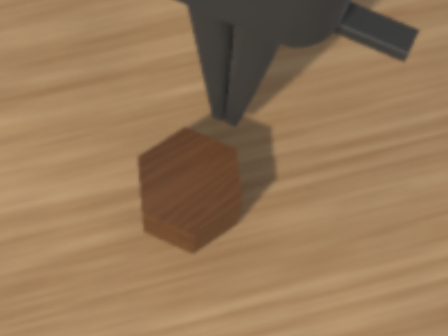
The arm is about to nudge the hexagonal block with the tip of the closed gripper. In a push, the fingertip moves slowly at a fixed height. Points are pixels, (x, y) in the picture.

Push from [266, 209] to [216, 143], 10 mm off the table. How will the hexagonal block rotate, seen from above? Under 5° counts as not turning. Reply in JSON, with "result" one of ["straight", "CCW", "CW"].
{"result": "CCW"}

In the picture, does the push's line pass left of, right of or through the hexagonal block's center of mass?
Right of it

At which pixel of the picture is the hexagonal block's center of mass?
[189, 191]

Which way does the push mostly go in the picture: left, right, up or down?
up
